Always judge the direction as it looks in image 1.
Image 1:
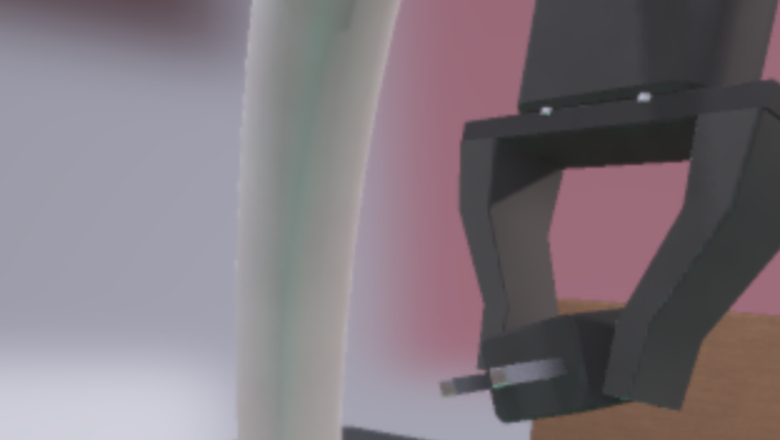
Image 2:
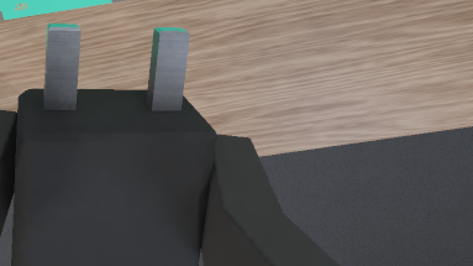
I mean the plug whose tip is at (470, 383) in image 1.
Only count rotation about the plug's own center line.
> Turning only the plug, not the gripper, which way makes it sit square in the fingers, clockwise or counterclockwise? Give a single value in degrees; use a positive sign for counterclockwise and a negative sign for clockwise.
-14
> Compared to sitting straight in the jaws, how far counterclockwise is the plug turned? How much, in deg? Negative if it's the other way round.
+14
